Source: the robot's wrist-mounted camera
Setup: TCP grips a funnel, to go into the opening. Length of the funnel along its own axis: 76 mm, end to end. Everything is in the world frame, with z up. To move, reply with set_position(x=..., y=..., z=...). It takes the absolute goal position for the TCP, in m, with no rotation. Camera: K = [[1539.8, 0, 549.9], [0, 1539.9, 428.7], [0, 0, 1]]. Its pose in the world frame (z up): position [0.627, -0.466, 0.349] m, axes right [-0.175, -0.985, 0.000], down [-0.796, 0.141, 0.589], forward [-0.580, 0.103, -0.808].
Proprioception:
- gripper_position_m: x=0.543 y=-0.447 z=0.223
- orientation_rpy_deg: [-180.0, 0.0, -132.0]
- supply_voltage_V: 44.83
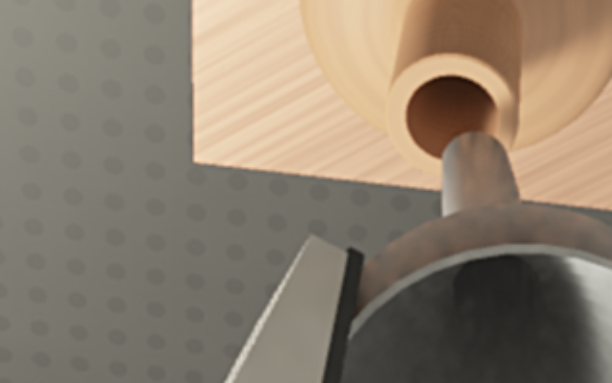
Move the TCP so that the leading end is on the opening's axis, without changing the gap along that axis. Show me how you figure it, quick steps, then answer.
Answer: Now at x=0.543 y=-0.447 z=0.223
Move by x=0.003 y=0.003 z=0.000
x: 0.543 + 0.003 = 0.546
y: -0.447 + 0.003 = -0.444
z: 0.223 + 0.000 = 0.223
=> set_position(x=0.546, y=-0.444, z=0.223)
